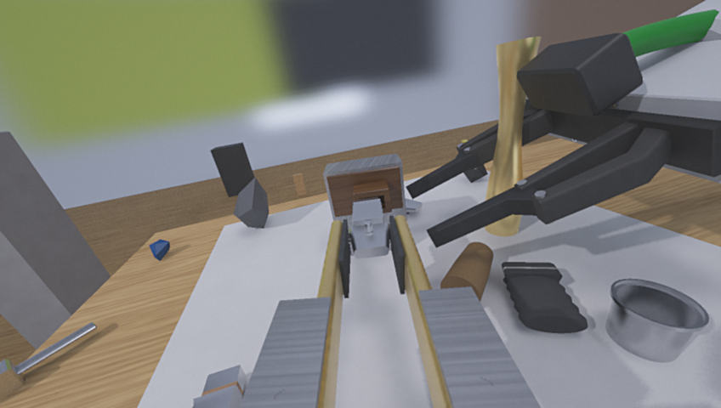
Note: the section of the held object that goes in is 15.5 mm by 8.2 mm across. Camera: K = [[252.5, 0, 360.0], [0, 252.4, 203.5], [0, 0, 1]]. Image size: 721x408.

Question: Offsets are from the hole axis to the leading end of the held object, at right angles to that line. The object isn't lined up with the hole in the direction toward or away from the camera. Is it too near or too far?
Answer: Too near
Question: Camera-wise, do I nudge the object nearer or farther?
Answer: farther
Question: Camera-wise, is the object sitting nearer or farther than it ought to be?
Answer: nearer
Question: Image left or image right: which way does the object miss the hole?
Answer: Image left
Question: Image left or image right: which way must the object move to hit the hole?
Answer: Image right
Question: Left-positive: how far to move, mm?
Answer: -3.6 mm
